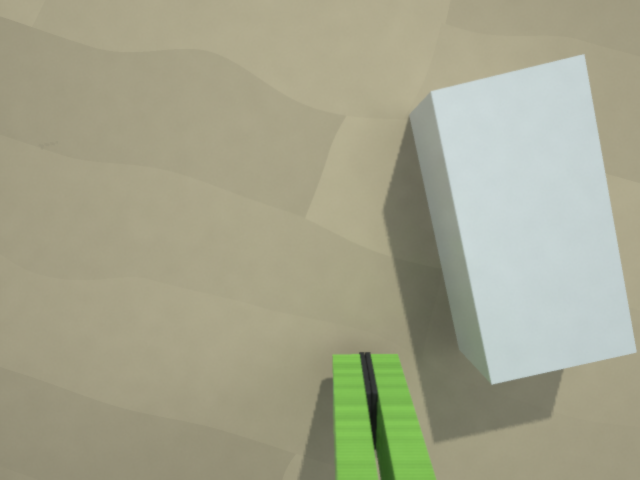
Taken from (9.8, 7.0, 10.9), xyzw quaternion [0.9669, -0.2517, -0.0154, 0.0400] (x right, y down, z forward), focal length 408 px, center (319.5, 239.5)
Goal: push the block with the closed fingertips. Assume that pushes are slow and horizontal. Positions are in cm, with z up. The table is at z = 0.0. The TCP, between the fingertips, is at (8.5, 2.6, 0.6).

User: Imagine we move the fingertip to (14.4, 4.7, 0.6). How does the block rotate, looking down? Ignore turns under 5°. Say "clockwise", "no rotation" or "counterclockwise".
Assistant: counterclockwise
